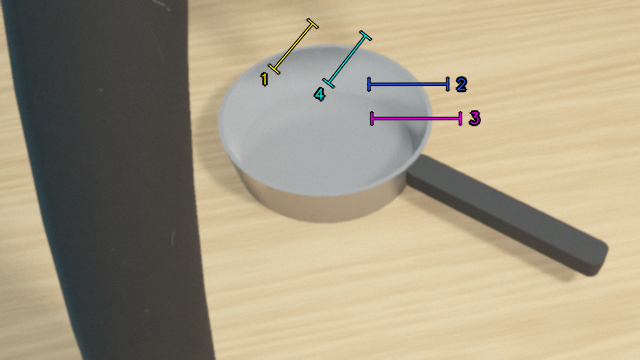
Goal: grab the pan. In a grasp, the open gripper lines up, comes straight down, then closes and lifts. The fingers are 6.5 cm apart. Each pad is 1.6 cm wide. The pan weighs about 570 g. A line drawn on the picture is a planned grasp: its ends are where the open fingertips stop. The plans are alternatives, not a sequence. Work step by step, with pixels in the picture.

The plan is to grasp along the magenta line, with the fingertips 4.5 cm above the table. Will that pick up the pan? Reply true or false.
Open fingertips: [371, 118] and [460, 118]
Way in: clear.
Between the pads: nothing. They close 0.3 cm short of it.
Answer: false

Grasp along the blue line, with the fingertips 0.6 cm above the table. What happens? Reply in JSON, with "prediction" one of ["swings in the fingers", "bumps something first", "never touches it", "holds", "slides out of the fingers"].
Open fingertips: [368, 84] and [447, 84]
Way in: a finger hits the pan at [368, 50].
Answer: {"prediction": "bumps something first"}
